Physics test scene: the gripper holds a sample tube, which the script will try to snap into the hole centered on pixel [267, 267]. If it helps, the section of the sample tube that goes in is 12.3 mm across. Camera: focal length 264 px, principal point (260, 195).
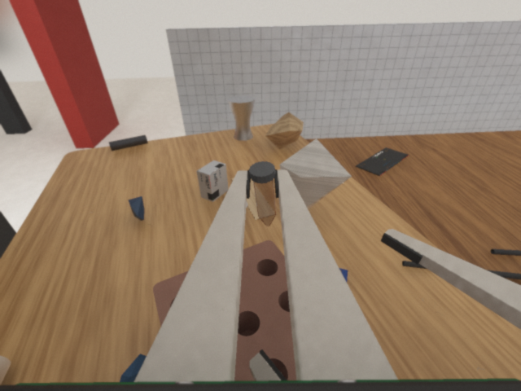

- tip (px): (268, 225)
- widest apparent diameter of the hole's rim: 21 px
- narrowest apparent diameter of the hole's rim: 17 px
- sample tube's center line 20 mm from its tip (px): (265, 204)
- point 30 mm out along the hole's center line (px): (267, 235)
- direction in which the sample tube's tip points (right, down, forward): [0.09, 0.75, 0.66]
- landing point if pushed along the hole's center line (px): (268, 244)
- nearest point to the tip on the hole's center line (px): (267, 246)
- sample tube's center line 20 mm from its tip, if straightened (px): (268, 202)

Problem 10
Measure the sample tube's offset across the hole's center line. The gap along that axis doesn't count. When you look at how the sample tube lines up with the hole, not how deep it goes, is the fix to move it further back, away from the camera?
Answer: No

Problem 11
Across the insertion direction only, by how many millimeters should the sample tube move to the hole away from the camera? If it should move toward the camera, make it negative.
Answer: -21.1 mm

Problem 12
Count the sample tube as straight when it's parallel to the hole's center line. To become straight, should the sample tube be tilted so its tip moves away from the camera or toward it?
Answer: It should be tilted so its tip moves toward the camera.

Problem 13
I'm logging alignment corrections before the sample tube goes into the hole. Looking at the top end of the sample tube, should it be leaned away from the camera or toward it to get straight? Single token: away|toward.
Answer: away

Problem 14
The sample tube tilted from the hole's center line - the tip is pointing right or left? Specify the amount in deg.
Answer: 4° right
